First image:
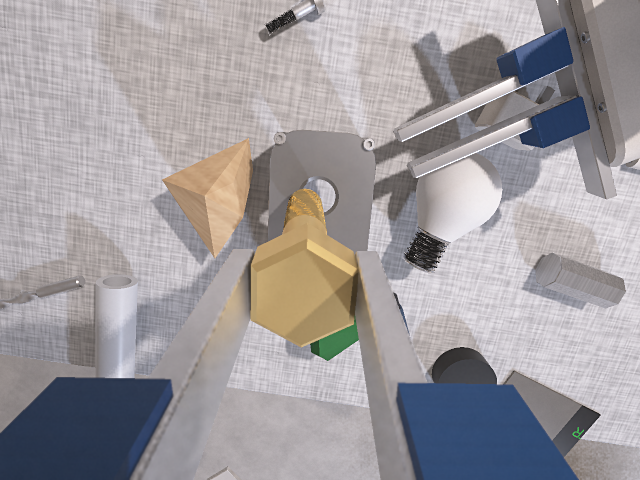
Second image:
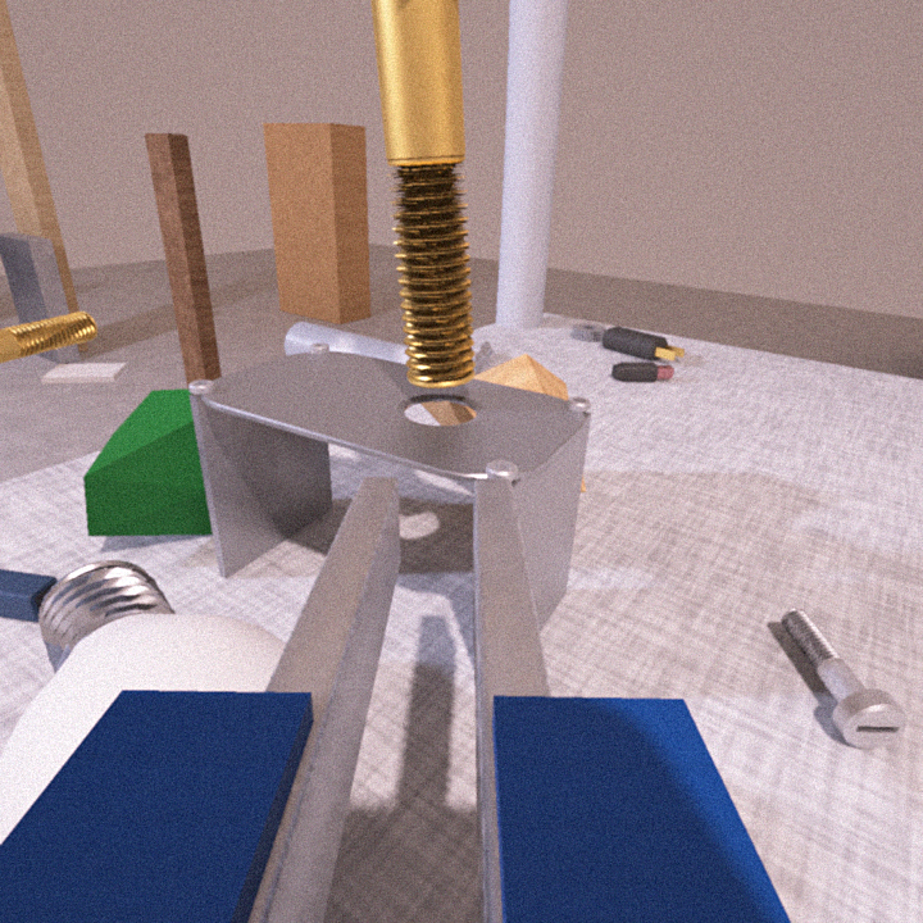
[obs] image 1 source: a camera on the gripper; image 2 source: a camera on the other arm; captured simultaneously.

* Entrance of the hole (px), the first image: (318, 196)
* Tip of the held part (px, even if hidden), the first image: (305, 205)
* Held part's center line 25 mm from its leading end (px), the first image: (304, 217)
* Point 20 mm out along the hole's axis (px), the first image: (317, 202)
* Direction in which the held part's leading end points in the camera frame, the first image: [-0.04, -0.33, 0.94]
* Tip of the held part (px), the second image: (441, 377)
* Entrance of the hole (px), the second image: (440, 408)
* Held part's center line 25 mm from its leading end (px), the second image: (435, 288)
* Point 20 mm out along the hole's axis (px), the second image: (442, 337)
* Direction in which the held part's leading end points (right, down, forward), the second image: [0.05, 0.89, 0.44]
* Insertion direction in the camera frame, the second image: [-0.04, 0.90, 0.44]
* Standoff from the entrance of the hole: 6.2 mm
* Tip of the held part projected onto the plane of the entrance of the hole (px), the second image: (441, 398)
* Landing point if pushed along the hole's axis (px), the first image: (305, 203)

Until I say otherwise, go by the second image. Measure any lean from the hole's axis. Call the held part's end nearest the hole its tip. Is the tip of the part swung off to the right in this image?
Yes.

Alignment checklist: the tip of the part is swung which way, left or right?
right

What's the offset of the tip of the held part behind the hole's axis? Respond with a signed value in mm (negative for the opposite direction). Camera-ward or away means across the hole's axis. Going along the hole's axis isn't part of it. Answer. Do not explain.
8.4

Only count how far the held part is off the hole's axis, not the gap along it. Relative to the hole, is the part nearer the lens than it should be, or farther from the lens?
Farther

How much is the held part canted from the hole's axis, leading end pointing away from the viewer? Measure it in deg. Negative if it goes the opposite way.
0
